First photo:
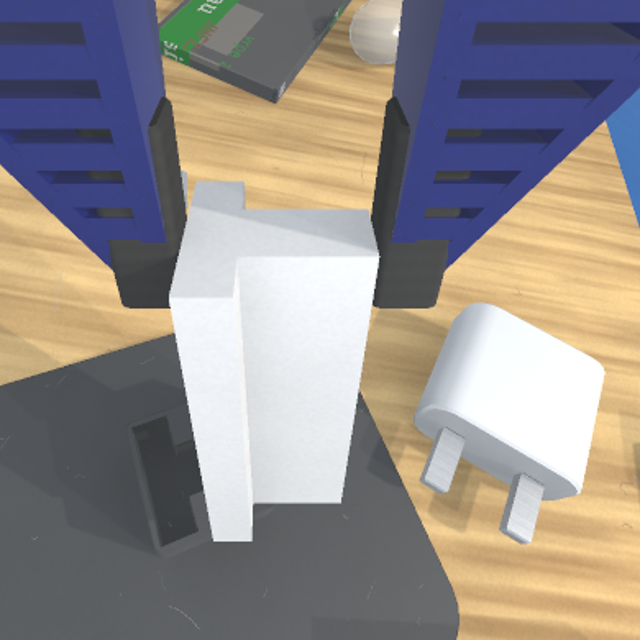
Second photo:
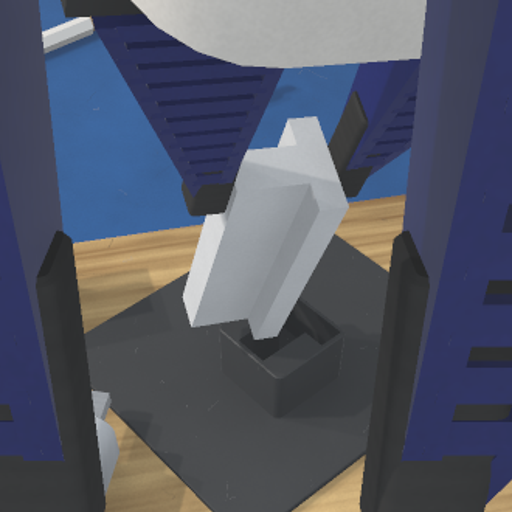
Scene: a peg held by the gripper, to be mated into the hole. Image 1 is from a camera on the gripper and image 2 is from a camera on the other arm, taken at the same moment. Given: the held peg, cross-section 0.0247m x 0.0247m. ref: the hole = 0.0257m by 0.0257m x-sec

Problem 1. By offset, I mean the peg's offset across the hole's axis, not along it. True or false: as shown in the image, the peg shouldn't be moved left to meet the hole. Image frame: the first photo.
False
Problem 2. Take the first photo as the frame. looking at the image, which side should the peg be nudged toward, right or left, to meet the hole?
left
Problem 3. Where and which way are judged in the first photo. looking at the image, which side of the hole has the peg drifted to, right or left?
right
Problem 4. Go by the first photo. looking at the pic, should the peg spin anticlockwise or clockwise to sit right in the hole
anticlockwise
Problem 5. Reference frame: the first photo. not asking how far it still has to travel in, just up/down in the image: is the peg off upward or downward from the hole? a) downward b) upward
a
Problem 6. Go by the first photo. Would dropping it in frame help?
No
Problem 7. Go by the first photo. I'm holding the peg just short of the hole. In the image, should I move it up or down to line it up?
up
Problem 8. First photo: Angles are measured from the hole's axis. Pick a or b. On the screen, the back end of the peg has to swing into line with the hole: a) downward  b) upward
a
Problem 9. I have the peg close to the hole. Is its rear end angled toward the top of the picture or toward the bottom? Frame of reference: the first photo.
Top
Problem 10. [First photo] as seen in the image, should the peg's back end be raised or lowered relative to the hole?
it should be lowered.
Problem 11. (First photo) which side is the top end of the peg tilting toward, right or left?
left
